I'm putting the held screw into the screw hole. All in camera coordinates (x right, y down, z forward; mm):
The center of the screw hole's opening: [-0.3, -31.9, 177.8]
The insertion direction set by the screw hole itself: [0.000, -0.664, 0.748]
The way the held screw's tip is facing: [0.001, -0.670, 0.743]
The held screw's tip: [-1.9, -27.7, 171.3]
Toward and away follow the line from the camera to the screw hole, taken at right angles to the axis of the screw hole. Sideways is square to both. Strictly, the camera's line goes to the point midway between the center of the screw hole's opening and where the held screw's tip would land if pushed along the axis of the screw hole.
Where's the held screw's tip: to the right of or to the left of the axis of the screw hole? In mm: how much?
Left, 2 mm

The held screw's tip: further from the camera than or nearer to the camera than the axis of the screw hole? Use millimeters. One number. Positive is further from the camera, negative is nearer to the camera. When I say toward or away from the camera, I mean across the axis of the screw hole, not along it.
-1

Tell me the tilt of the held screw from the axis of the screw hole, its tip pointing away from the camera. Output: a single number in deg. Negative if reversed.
0
